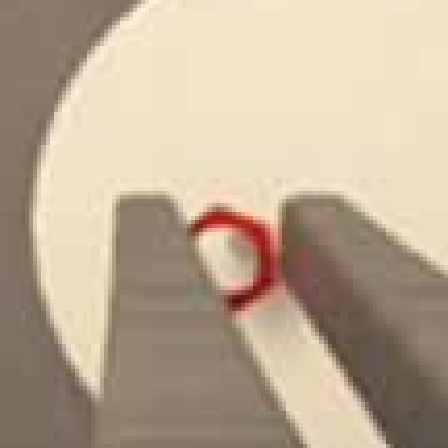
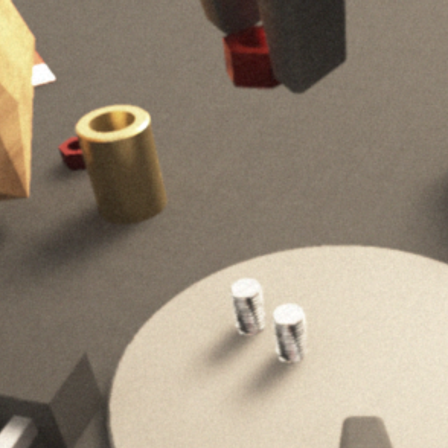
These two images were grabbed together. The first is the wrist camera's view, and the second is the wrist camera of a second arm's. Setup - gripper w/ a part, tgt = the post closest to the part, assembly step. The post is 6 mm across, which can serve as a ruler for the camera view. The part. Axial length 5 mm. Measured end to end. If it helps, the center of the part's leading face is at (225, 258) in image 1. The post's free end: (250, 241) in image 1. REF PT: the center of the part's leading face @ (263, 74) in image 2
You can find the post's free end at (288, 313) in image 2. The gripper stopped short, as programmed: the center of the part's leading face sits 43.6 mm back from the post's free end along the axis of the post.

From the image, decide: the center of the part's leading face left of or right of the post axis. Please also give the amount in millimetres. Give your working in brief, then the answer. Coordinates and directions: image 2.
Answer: Leading end at (263, 74), post at (288, 313)
Gap along the axis ≈ 43.6 mm
Pushed straight on, it lands at (286, 309)
Its miss has a component of 0.9 px left
Scale that way ≈ 5.45 px/mm
Offset = 0.9 / 5.45 = 0.2 mm
Answer: 0.2 mm left
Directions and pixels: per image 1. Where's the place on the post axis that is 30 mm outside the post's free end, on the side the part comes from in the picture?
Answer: (242, 255)
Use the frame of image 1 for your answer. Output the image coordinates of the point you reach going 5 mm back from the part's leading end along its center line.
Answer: (223, 261)
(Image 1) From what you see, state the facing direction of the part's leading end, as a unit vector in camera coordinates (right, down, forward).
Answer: [0.25, 0.04, 0.97]
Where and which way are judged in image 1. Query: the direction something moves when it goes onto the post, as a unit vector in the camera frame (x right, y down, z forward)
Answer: [0.25, 0.03, 0.97]
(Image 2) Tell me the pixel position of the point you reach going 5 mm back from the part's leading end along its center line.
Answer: (259, 39)
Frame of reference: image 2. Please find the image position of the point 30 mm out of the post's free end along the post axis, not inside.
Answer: (273, 164)
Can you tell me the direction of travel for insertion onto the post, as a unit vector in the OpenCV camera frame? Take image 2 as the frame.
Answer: [0.08, 0.71, 0.70]
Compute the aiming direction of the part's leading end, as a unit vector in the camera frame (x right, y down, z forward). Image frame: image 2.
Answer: [0.07, 0.71, 0.70]
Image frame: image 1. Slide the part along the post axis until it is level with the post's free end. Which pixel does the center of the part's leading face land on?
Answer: (241, 236)
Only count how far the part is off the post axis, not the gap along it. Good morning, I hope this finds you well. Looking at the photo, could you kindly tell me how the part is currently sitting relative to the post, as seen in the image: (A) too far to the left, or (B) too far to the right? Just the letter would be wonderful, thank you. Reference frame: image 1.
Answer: A
